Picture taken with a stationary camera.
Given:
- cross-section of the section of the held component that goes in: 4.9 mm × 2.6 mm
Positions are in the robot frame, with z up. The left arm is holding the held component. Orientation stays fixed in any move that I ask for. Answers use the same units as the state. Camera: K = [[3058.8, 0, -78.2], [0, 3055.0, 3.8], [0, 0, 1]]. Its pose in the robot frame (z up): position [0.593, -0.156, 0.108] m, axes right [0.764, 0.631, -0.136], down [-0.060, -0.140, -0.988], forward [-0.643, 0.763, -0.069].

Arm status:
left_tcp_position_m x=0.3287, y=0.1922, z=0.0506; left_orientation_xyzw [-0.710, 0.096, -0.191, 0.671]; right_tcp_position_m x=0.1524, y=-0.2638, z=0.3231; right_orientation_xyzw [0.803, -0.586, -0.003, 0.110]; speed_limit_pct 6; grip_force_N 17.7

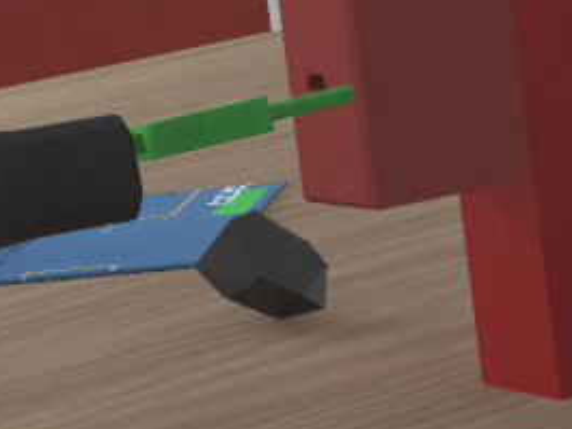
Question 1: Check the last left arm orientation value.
[-0.710, 0.096, -0.191, 0.671]
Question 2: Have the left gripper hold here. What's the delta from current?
x=0.0000, y=0.0000, z=0.0000
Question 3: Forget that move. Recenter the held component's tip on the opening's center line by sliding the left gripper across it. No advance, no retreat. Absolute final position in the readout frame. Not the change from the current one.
x=0.3077, y=0.2026, z=0.0500
